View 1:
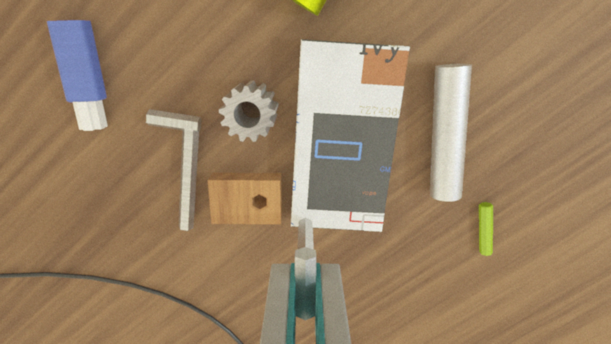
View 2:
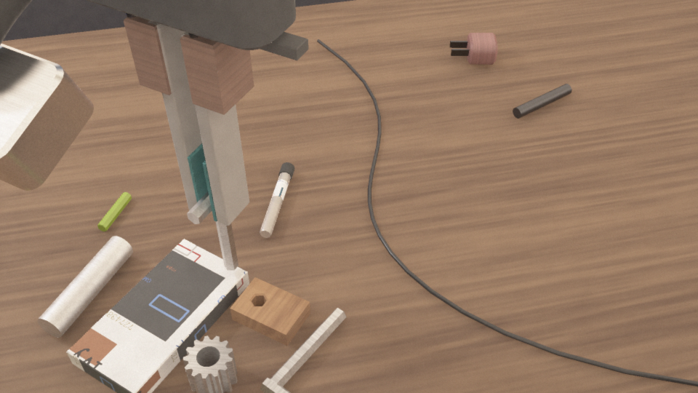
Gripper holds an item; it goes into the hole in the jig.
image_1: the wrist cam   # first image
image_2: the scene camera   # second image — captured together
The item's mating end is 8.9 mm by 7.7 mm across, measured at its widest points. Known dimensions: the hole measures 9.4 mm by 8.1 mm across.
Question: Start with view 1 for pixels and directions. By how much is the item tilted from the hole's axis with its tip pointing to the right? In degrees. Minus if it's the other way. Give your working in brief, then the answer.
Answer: Tip at (305, 224)
50 mm back along its center line: (305, 280)
If it were straight, that would be at (305, 280)
The difference has a component of 0.0 px to the right
At about 2.34 px/mm, that's 0.0 / 2.34 = 0.0 mm
Its back end leans asin(0.0 / 50) = 0° that way
So: 0
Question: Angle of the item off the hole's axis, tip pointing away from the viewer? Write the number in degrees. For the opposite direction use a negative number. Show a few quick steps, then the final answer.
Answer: If it were straight, the item would be seen about 28° from end-on
It's seen about 28° from end-on
Its back end leans 28 - 28 = 0°
So: 0
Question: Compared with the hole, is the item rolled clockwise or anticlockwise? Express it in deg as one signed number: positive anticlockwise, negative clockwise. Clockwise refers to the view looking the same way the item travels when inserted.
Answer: 0
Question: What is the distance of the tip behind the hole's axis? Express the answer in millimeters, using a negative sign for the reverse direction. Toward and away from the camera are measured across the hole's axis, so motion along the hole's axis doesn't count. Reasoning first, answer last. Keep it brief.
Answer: View 1: tip at (305, 224), hole at (259, 202)
View 2: tip at (231, 266), hole at (258, 300)
Let g be the gap along the axis, d the offset away from view 1's camera, and s the offset to the right in view 1
s ≈ 27.0 mm
In view 1 it looks 4.9 mm out along the axis: 0.44 g + 0.89 d - 0.13 s = 4.9
In view 2 it looks -13.4 mm across the axis (right is positive): 0.74 d - 0.67 s = -13.4
Solving: g = 6.3 mm, d = 6.3 mm
So: 6.3
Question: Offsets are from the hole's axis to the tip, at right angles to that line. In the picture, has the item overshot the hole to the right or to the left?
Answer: It has overshot to the right.
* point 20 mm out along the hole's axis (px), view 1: (254, 219)
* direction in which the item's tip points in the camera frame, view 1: [0.00, -0.35, 0.94]
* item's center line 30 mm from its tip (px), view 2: (225, 233)
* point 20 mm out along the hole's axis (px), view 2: (255, 279)
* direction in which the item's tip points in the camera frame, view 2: [0.00, 0.71, 0.71]
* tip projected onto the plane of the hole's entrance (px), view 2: (232, 273)
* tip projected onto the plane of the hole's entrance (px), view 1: (305, 218)
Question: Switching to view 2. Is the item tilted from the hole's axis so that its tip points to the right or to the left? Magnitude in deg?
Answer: 0°
